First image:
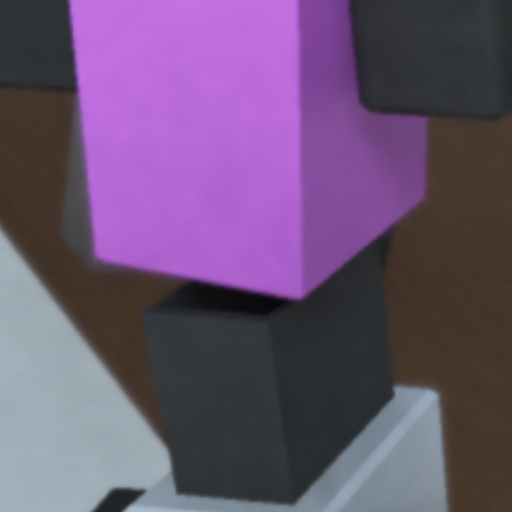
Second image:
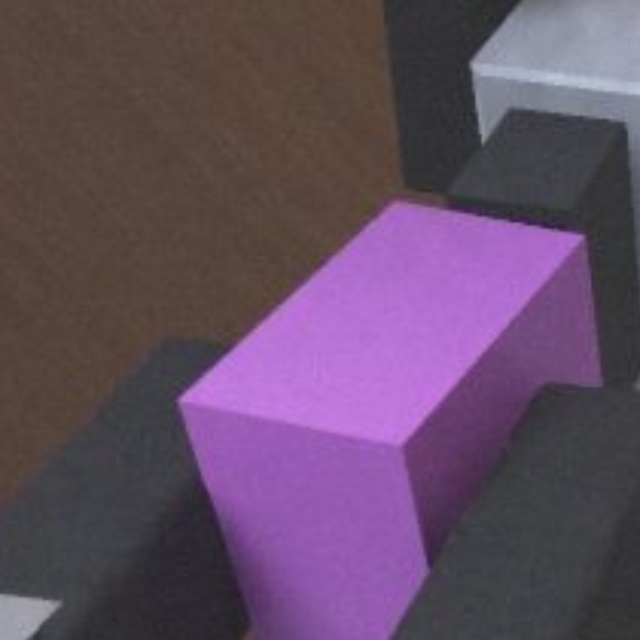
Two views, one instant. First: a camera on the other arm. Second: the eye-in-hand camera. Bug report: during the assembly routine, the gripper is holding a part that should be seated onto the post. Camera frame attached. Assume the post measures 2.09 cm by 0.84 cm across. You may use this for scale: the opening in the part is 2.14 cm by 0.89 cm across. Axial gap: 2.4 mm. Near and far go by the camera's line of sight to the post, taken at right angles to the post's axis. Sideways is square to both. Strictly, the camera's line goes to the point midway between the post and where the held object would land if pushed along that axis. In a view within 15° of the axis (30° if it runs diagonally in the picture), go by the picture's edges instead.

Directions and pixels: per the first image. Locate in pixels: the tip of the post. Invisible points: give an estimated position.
[271, 271]
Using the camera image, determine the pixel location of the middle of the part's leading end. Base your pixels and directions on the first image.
[279, 228]
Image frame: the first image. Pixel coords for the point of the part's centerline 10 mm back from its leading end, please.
[275, 78]
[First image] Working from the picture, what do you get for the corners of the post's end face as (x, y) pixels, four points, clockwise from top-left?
[140, 311], [273, 228], [379, 237], [267, 322]
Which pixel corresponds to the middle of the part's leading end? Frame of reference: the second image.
[516, 380]
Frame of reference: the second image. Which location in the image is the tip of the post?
[525, 336]
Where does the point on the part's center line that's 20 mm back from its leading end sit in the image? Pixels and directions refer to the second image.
[368, 560]
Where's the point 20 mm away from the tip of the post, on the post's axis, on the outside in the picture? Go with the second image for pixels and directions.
[416, 517]
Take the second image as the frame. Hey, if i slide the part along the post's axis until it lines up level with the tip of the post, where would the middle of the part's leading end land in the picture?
[528, 361]
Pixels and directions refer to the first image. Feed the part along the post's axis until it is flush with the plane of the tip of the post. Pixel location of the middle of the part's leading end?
[283, 262]
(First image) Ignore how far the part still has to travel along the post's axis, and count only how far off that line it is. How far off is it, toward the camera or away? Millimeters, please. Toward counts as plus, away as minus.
-2 mm
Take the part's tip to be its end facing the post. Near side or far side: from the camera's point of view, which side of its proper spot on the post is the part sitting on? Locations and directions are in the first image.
Far side
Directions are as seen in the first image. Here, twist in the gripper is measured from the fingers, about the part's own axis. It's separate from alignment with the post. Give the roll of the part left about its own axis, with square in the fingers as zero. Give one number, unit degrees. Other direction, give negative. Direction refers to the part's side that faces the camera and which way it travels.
0
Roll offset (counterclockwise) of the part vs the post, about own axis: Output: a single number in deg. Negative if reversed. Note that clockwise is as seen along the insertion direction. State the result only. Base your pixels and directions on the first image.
1
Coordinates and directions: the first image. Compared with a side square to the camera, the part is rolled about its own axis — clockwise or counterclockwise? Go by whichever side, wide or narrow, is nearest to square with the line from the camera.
clockwise
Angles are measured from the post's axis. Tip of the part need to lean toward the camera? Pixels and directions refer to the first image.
Yes
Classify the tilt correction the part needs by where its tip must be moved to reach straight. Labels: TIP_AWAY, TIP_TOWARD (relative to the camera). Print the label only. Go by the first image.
TIP_TOWARD
